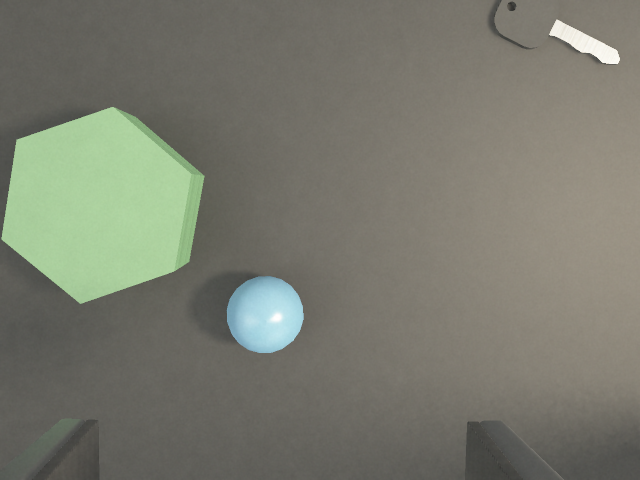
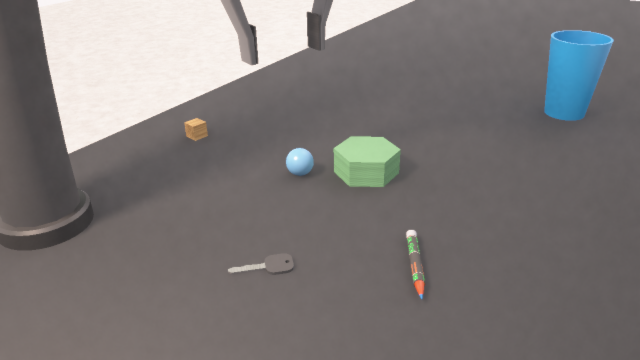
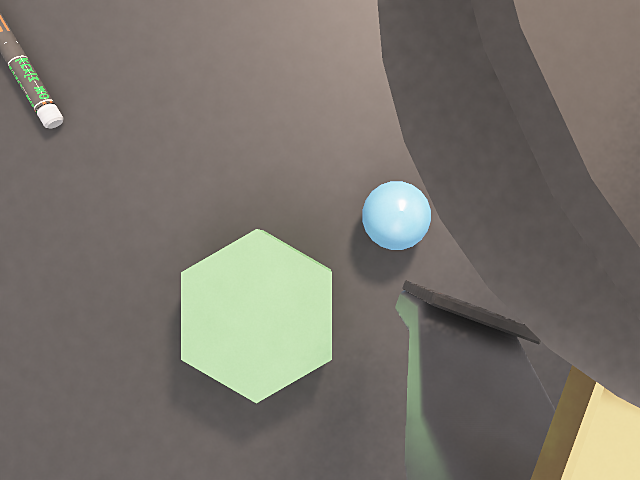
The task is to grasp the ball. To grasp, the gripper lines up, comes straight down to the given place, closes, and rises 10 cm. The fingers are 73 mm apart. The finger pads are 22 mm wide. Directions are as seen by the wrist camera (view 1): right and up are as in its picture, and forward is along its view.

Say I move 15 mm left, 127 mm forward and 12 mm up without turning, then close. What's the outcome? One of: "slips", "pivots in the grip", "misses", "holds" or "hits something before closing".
holds

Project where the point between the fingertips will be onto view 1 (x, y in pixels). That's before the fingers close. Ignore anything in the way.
(268, 321)
